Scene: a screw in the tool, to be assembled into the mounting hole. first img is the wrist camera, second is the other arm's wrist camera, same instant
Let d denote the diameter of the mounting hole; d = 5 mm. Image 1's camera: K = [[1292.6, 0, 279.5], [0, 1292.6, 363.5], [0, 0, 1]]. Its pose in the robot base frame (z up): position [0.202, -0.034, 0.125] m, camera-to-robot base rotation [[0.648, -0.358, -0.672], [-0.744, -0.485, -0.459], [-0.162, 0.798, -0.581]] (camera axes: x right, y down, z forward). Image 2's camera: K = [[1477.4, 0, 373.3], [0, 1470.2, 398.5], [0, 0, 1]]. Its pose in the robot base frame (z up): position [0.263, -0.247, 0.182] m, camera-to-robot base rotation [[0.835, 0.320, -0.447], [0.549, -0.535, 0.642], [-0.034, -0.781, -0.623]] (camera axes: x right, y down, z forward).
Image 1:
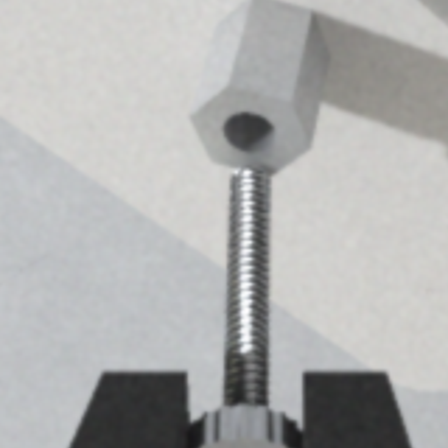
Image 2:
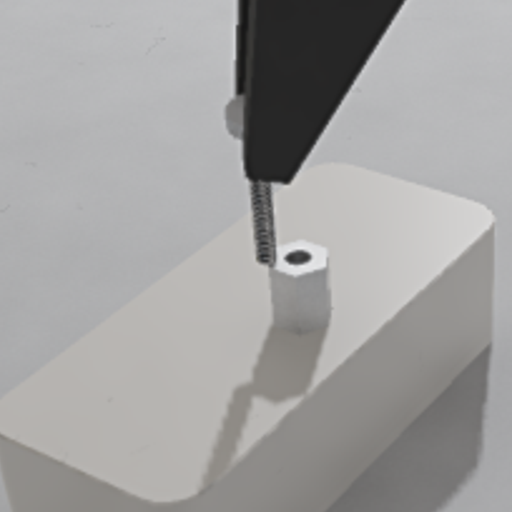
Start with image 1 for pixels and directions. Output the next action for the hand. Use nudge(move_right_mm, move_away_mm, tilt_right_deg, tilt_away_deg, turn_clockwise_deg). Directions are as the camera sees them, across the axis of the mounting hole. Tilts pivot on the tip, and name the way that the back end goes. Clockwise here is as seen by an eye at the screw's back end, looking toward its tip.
nudge(-1.0, -5.4, -9, 2, 0)
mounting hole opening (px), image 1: (250, 133)
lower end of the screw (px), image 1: (250, 179)
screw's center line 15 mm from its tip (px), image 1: (247, 303)
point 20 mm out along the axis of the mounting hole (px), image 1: (207, 302)
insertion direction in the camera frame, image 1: [0.16, -0.80, 0.58]
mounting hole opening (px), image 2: (298, 257)
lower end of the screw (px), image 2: (266, 258)
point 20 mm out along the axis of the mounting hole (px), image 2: (290, 156)
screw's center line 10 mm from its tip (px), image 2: (263, 215)
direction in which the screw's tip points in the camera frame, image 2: [0.01, 0.67, 0.74]
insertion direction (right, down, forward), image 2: [0.03, 0.78, 0.62]
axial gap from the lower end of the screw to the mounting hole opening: 0 mm
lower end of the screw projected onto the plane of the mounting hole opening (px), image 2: (266, 260)
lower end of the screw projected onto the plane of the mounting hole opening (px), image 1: (251, 176)
